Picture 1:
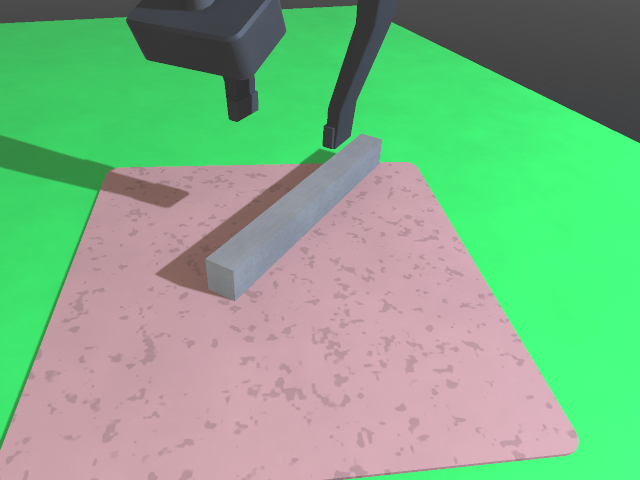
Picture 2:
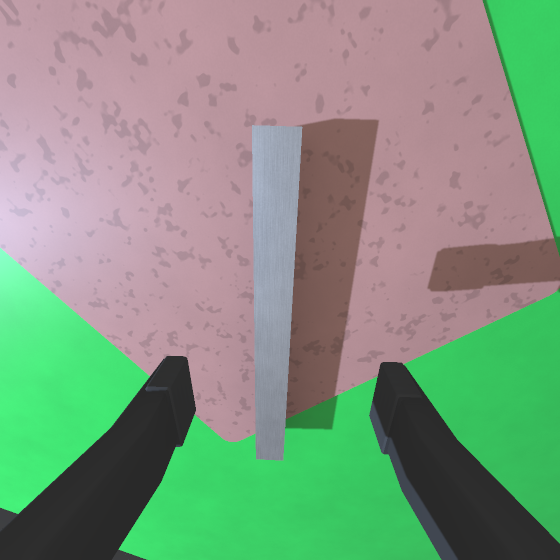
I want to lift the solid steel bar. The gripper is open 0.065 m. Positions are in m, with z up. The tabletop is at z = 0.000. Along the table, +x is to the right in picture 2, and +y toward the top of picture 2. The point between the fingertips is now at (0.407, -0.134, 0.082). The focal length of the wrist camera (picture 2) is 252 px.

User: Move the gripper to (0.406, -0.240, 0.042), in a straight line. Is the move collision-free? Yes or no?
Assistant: Yes
